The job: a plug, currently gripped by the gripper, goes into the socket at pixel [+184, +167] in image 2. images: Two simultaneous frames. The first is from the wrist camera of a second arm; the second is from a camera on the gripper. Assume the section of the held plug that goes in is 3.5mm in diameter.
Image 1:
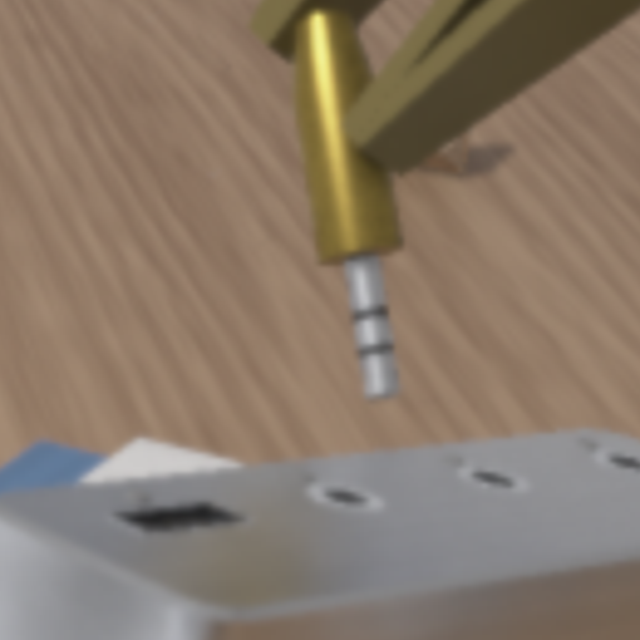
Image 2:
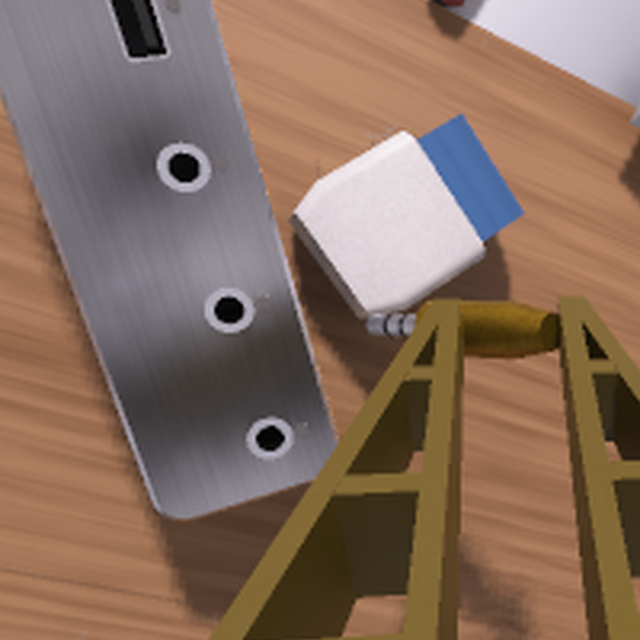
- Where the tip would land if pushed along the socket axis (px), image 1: (382, 407)

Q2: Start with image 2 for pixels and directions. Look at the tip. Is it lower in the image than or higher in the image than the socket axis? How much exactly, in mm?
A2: 24.5 mm lower

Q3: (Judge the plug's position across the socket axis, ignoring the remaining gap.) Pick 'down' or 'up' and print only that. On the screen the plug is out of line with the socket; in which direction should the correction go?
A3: up
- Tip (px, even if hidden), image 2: (373, 325)

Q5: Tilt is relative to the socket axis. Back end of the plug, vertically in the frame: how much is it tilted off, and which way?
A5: 4°, up

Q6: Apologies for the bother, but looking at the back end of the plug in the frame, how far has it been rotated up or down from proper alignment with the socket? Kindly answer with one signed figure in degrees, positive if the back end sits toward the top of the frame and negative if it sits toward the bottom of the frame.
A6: +4°
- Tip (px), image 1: (383, 399)
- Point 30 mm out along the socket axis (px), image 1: (429, 149)
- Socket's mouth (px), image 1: (345, 497)
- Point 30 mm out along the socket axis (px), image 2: (185, 167)

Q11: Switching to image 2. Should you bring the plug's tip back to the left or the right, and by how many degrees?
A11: The right, 30°

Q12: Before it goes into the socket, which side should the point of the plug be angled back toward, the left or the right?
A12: It should be angled back toward the right.
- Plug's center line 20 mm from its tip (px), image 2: (463, 328)
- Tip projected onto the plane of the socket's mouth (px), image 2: (372, 324)

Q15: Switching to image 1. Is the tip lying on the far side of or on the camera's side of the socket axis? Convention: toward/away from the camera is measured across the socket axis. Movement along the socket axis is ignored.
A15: Far side

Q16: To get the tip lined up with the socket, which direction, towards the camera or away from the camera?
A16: Towards

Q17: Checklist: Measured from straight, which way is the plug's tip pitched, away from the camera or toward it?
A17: The tip is pitched 20° toward the camera.
